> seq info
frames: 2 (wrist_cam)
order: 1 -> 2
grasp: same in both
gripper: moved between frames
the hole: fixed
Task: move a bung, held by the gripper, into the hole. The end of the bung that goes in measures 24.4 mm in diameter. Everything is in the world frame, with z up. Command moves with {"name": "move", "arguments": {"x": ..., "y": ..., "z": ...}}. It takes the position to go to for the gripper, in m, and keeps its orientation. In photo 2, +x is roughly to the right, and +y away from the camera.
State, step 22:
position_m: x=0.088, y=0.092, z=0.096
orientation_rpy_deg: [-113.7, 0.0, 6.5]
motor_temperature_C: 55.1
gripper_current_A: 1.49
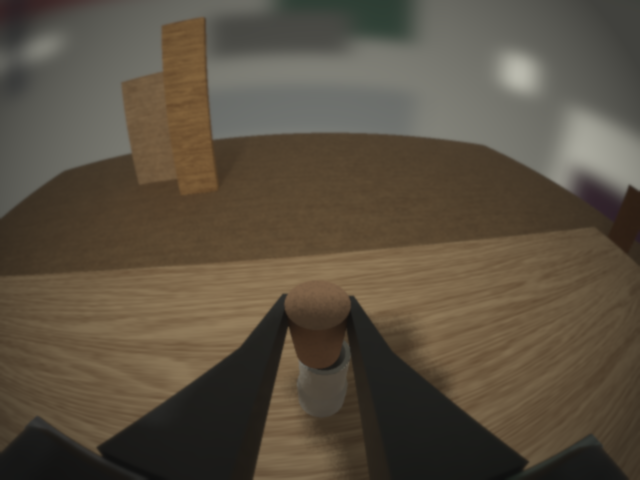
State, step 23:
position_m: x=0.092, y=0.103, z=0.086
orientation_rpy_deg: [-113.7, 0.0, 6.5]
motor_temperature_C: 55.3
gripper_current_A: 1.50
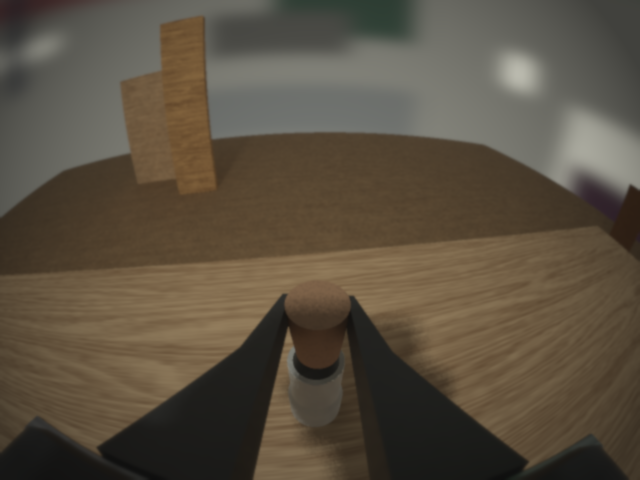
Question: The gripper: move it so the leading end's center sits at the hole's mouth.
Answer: {"name": "move", "arguments": {"x": 0.091, "y": 0.104, "z": 0.074}}
